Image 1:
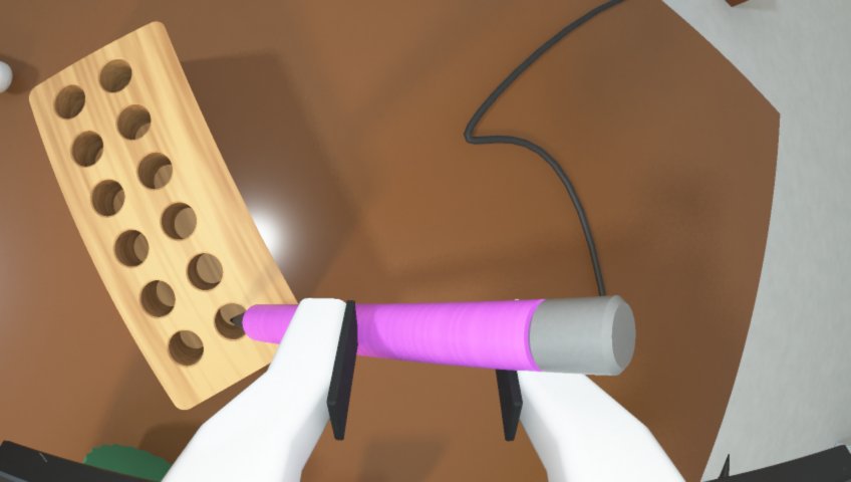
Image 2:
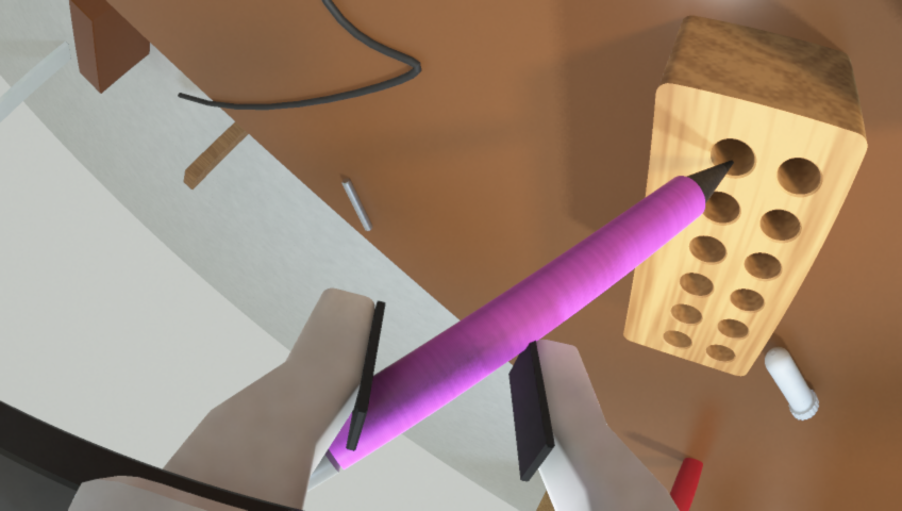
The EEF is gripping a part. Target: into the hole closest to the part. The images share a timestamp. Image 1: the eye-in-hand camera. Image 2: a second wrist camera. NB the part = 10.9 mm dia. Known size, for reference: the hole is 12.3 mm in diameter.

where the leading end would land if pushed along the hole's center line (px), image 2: [732, 161]
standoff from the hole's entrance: 0 mm
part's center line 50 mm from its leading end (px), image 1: [307, 326]

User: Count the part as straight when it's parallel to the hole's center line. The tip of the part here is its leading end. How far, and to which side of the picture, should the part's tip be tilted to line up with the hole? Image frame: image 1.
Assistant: 25° to the right
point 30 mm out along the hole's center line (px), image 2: [716, 240]
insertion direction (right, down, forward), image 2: [0.48, -0.73, 0.49]
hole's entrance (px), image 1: [232, 321]
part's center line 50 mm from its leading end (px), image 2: [610, 253]
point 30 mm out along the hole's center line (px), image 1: [228, 339]
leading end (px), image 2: [732, 162]

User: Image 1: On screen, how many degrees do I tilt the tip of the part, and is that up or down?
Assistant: 6°, up

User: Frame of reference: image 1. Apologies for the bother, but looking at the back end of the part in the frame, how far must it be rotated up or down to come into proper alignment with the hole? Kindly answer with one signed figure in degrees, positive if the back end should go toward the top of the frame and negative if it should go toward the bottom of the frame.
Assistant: -6°
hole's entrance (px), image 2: [732, 158]
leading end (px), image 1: [231, 320]
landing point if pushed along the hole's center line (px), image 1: [231, 320]

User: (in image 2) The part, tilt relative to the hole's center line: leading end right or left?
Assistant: right

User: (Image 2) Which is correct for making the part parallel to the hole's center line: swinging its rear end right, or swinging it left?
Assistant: right
